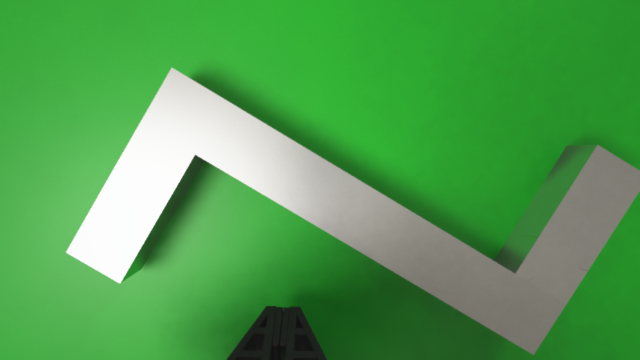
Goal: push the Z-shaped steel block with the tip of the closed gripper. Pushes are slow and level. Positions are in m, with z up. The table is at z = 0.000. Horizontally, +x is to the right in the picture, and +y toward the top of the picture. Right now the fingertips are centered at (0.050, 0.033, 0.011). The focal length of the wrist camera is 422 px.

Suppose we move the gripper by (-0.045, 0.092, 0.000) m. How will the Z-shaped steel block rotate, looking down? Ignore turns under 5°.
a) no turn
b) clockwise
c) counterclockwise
b
